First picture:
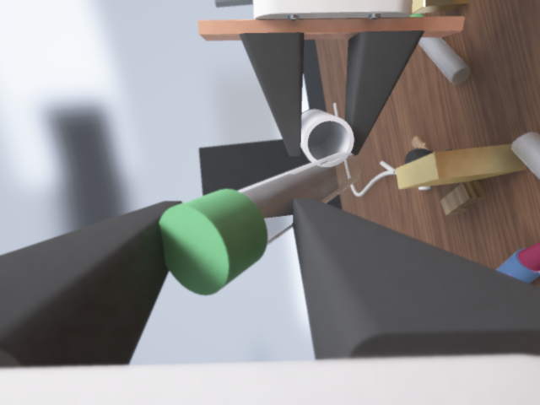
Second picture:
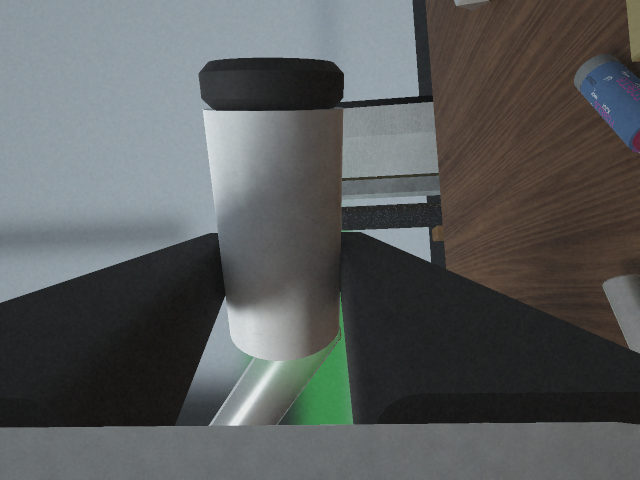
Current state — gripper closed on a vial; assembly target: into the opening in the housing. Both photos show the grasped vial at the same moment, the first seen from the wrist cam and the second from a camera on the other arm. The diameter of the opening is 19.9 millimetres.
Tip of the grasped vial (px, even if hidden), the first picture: (344, 168)
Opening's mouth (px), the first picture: (328, 142)
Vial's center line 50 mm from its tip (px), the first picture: (297, 193)
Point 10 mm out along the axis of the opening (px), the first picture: (332, 146)
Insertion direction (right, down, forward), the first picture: [-0.02, -0.36, 0.93]
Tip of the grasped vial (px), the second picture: (317, 317)
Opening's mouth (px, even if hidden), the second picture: (285, 323)
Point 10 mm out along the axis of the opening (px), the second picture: (287, 359)
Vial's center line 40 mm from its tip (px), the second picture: (244, 421)
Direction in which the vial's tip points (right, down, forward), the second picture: [0.52, -0.81, -0.27]
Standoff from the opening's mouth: 6.1 mm
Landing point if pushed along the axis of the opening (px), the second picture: (317, 296)
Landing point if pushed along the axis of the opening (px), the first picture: (341, 165)
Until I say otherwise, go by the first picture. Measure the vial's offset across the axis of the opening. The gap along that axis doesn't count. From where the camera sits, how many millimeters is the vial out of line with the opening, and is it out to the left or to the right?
7.2 mm, to the right
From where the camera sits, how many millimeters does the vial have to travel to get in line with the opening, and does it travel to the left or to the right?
7.2 mm, to the left
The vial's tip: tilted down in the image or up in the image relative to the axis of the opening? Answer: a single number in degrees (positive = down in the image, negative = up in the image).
3
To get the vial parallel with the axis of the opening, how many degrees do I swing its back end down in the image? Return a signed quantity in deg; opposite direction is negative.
3
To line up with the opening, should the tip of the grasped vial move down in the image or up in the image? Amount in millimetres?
Up, 11.1 mm
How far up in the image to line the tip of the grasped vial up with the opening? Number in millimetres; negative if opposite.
11.1
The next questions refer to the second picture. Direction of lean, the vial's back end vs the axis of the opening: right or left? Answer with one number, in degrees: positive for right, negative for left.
-32
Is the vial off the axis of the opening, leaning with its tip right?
Yes
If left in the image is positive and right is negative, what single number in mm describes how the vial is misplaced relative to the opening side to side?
-7.6 mm
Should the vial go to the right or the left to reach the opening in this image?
The left
